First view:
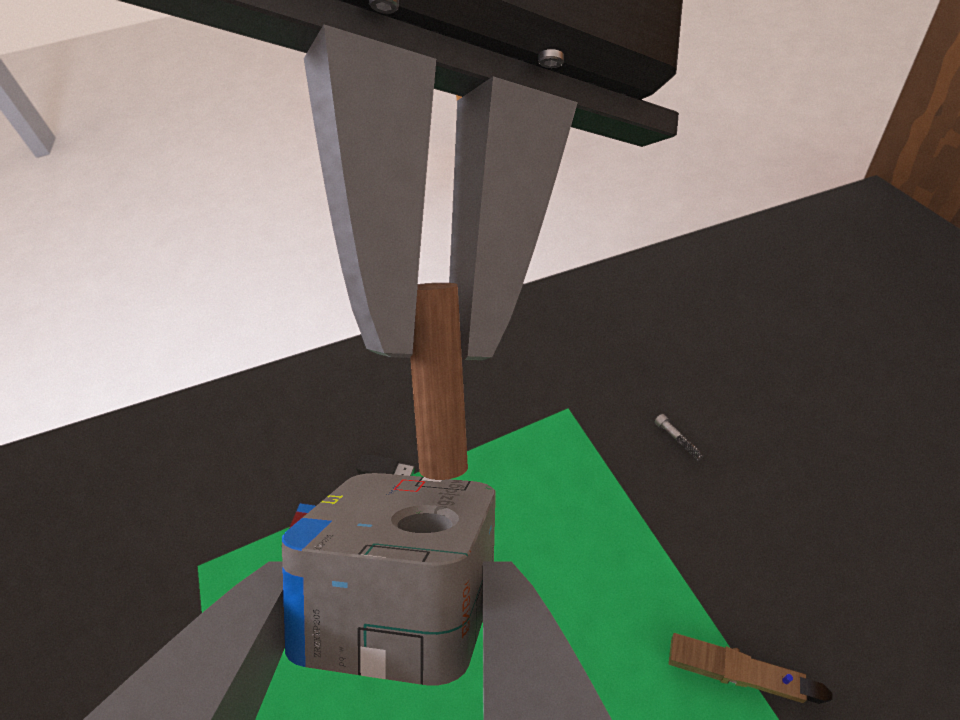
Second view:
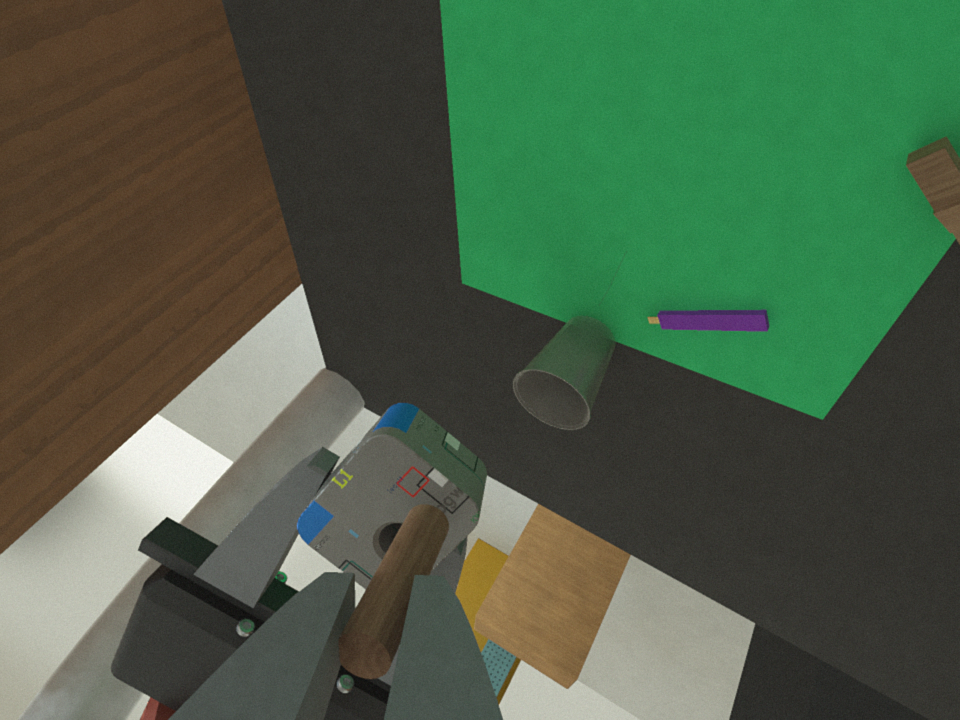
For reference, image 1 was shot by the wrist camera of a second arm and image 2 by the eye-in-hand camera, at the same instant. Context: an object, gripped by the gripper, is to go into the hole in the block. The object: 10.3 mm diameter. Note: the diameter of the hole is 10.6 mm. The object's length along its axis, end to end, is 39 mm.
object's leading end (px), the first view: (443, 468)
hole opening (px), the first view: (425, 518)
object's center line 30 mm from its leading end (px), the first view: (434, 331)
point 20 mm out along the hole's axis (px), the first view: (425, 417)
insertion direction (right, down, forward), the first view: [-0.02, 0.99, 0.15]
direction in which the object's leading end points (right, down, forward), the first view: [0.05, 0.96, 0.26]
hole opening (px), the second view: (398, 544)
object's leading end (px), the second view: (428, 523)
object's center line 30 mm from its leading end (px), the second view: (381, 617)
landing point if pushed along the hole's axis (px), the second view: (432, 510)
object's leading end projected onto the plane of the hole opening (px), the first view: (443, 493)
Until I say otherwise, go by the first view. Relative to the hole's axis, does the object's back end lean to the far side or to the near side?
near side
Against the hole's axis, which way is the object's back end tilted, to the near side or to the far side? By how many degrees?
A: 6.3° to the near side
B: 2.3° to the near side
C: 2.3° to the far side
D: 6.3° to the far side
A
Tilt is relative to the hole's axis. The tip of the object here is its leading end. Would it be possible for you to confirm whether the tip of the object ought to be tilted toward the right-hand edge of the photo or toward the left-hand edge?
It ought to be tilted toward the left-hand edge.
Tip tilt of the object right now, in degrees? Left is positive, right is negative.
-4.3°
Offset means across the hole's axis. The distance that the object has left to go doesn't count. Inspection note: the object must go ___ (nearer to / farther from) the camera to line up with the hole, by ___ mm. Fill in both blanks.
Nearer to, 12.8 mm
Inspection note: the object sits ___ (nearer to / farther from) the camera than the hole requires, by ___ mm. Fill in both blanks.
Farther from, 12.8 mm
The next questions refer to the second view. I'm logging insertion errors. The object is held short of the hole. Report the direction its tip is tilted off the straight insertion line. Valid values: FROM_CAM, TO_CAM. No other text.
TO_CAM
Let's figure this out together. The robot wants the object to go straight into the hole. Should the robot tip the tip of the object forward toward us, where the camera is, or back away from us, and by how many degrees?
Back away from us, 5.7 degrees.
